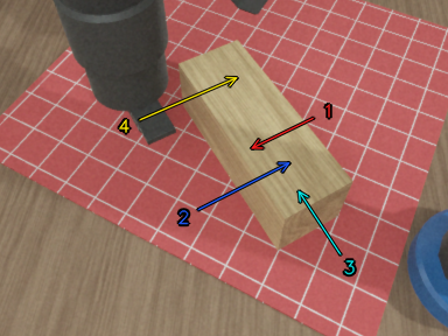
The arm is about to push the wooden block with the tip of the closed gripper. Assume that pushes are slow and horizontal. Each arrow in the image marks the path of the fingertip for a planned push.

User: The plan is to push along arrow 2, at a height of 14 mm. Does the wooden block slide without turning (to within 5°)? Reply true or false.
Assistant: false
